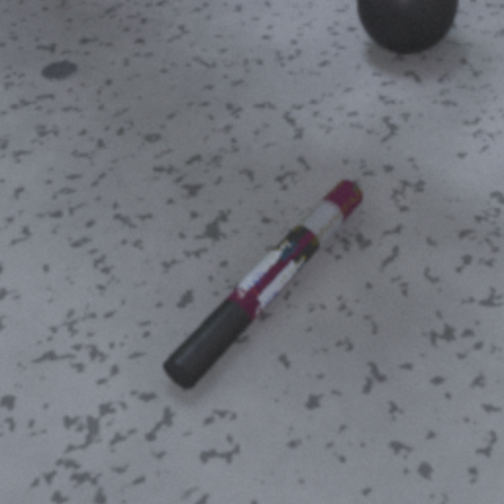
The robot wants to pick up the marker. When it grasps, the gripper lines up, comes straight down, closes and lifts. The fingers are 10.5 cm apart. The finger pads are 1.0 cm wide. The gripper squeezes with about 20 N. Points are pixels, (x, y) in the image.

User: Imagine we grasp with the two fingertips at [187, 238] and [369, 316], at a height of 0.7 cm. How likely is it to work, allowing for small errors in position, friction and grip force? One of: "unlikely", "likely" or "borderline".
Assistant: likely
